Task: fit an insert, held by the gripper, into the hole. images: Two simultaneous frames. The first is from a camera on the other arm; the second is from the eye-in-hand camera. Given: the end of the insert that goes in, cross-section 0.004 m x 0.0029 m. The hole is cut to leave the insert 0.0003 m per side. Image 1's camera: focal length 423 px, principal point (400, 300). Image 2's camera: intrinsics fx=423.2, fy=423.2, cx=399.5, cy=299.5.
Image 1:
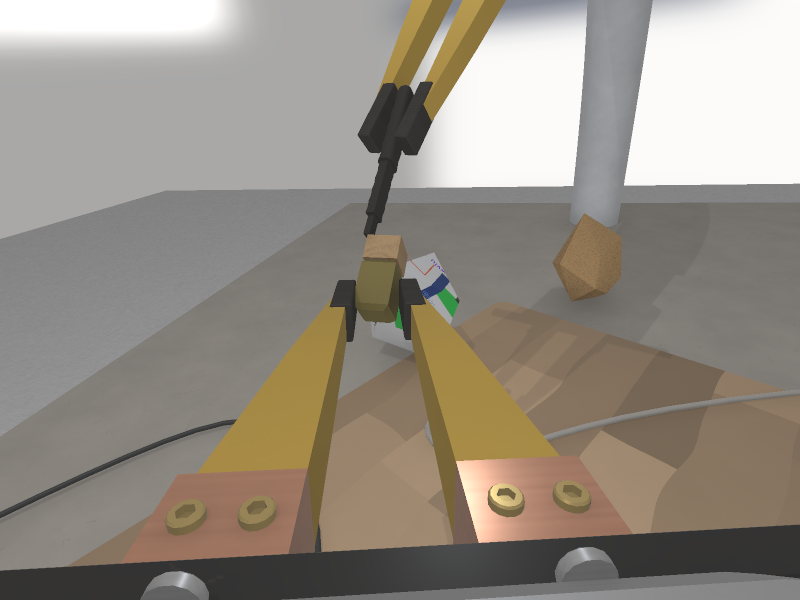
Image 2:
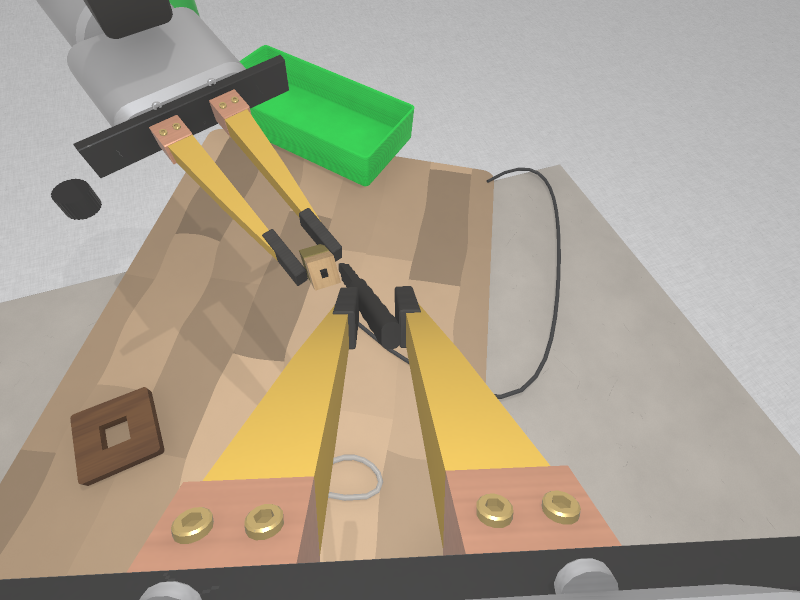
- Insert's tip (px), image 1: (368, 236)
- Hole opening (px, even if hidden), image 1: (388, 245)
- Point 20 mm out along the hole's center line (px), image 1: (396, 205)
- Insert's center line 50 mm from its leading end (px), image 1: (393, 144)
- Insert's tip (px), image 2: (341, 266)
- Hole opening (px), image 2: (324, 273)
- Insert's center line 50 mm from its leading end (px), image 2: (366, 301)
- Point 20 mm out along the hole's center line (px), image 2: (332, 285)
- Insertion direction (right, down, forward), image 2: [-0.35, -0.32, 0.88]
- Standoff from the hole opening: 3.0 mm
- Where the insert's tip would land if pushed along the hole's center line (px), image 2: (340, 265)
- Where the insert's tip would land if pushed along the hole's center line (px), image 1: (367, 242)
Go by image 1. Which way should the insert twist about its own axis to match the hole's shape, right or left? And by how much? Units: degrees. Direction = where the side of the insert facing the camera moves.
Hard to tell from this view: probably between 6 degrees left and 24 degrees right. I'd look again from closer, or from another side.
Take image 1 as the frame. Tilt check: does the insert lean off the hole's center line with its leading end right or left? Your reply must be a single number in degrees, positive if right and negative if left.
-2
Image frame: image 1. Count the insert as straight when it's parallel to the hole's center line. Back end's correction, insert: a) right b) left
b
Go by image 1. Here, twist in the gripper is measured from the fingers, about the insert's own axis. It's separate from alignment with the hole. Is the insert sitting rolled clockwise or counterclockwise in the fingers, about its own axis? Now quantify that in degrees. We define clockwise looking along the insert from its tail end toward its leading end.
Hard to tell from this view: probably between 9 degrees clockwise and 21 degrees counterclockwise. A closer look or another angle would help.
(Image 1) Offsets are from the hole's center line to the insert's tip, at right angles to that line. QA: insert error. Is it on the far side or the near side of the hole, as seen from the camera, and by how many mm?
Far side, 1.5 mm
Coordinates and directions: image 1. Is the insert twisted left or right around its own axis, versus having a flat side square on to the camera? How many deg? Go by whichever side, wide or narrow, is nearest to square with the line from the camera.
Can't tell exactly from this view: probably between 59 degrees left and 15 degrees left. A closer look or another angle would help.
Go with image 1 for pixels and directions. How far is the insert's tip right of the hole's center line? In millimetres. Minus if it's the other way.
-8.5
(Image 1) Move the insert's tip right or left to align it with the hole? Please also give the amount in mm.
Right, 8.5 mm
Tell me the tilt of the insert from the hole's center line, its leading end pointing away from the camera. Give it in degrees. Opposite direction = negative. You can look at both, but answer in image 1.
1
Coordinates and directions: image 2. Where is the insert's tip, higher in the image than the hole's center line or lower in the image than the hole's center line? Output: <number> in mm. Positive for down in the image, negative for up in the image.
-3.3
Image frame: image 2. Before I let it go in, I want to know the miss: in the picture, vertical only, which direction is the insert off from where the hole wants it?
Up
